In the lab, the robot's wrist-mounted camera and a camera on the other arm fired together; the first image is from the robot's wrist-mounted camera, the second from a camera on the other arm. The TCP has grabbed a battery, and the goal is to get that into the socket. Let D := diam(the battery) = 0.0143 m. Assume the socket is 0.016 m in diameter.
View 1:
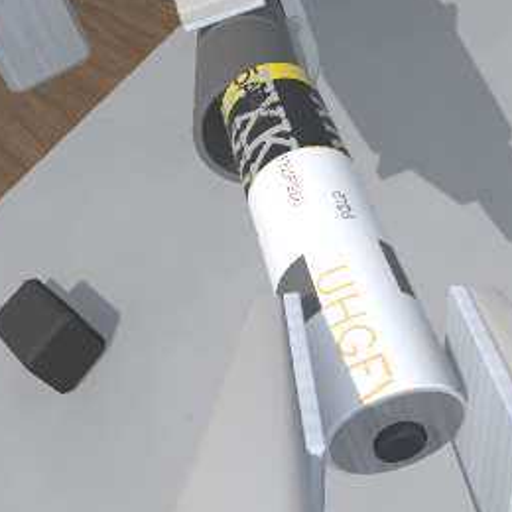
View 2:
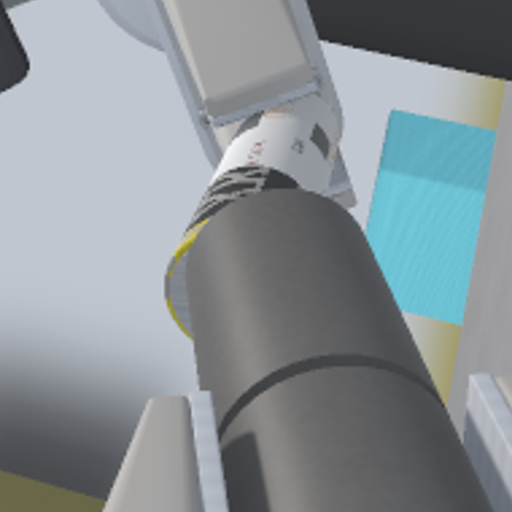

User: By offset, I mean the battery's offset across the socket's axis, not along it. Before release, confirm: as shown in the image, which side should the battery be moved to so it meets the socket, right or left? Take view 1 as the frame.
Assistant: Left
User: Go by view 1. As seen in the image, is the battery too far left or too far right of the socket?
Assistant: Too far right
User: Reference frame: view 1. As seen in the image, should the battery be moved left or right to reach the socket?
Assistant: Left
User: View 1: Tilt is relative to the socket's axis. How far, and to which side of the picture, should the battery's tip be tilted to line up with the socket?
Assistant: 7° to the right
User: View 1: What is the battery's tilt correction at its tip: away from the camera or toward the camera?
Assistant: The tip needs 16° away from the camera.
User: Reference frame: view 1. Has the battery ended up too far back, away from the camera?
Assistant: No
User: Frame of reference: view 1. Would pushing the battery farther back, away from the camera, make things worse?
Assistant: No
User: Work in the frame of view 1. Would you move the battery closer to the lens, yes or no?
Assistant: No
